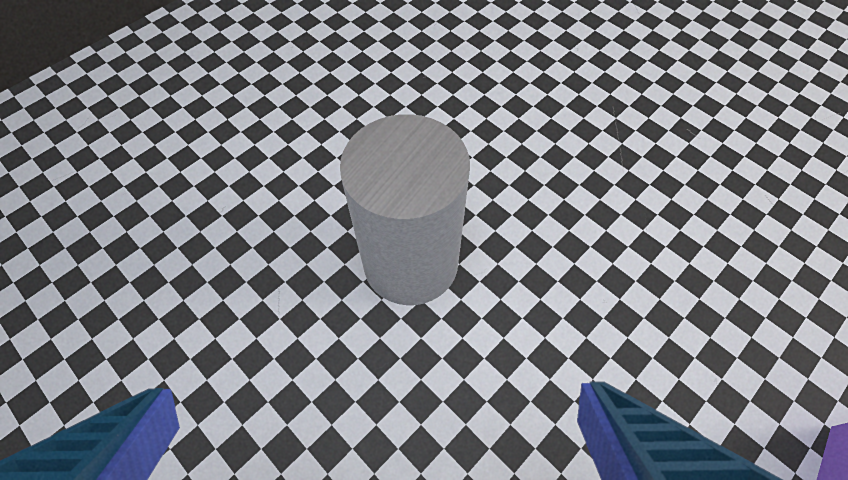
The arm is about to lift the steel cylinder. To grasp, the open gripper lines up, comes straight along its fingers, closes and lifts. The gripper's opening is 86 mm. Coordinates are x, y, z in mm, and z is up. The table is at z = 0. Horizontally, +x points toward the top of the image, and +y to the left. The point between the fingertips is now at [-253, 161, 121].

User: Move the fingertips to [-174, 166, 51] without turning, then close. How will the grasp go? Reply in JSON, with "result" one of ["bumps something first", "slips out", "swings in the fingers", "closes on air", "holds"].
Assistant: {"result": "slips out"}

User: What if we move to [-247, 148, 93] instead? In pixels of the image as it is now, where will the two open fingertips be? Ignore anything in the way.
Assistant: [274, 405] and [595, 400]

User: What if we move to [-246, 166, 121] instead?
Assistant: [162, 372] and [551, 366]

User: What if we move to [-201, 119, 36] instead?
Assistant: [397, 316] and [607, 313]

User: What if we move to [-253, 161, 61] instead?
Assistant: [257, 445] and [529, 441]
